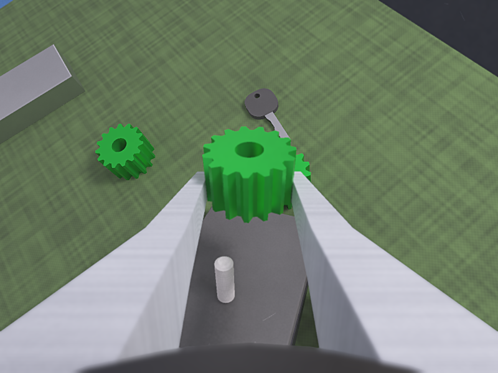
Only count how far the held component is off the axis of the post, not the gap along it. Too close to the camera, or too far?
Too far.
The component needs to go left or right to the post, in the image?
Left
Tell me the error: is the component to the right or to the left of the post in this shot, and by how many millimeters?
To the right, 11.0 millimeters
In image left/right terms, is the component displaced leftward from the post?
No
